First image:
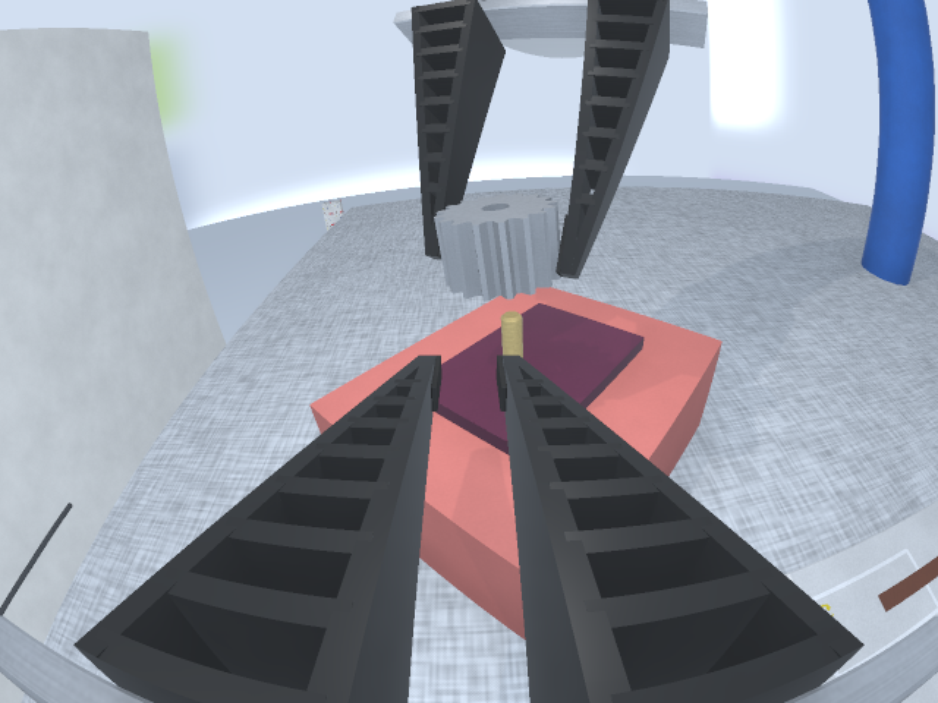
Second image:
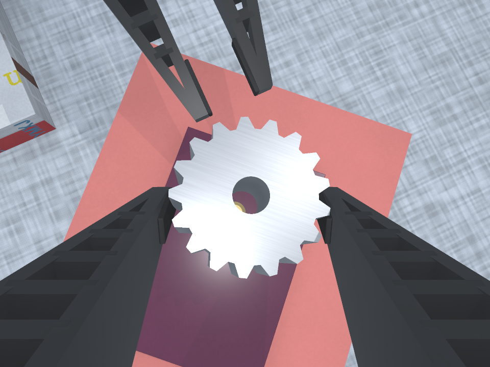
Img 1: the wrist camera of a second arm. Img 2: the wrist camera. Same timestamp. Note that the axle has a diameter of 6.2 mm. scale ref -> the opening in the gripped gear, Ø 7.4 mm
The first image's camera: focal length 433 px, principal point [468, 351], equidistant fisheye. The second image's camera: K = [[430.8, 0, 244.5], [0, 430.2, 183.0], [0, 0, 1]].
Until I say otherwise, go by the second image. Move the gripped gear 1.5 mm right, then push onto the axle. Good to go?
Not yet. That move goes the wrong way. Tilt the gripped gear's rear end 3° left, pivoting on its bottom. Move the gripped gear 1.5 mm left. Then guide it straight on.

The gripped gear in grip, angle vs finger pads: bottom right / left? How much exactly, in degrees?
left, 6°
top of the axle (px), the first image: [511, 314]
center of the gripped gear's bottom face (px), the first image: [503, 275]
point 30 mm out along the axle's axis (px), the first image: [505, 212]
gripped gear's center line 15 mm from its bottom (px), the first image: [497, 222]
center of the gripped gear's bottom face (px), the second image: [241, 206]
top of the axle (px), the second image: [234, 212]
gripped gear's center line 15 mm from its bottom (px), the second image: [248, 198]
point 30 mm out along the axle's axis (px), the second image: [238, 199]
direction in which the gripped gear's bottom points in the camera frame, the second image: [-0.10, 0.17, 0.98]
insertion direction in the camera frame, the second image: [-0.05, 0.15, 0.99]
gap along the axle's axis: 12.3 mm
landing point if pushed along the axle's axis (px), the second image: [239, 211]
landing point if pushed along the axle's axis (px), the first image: [506, 314]

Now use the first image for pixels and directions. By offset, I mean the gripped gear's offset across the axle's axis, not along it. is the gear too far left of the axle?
yes

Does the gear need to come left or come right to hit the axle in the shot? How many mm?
Right, 1.5 mm
